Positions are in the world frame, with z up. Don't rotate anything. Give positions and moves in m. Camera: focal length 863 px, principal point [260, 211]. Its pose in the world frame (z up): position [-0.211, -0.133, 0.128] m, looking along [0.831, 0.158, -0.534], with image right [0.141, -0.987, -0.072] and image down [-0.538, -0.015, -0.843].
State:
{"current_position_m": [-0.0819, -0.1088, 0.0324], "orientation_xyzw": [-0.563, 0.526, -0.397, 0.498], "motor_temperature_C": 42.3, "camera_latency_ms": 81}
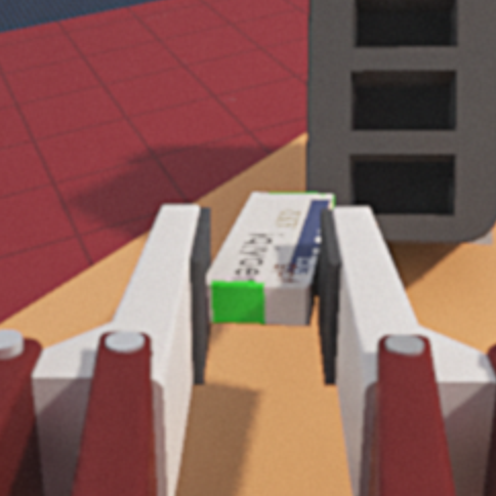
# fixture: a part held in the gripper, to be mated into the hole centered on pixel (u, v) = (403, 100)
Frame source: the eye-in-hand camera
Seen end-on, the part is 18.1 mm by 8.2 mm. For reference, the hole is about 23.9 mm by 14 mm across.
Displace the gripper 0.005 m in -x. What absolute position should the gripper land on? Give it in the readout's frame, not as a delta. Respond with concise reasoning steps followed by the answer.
Now at [-0.0819, -0.1088, 0.0324]
Move by [-0.0050, 0.0000, 0.0000]
x: -0.0819 - 0.0050 = -0.0869
y: -0.1088 + 0.0000 = -0.1088
z: 0.0324 + 0.0000 = 0.0324
Answer: [-0.0869, -0.1088, 0.0324]
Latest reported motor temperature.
42.3 C
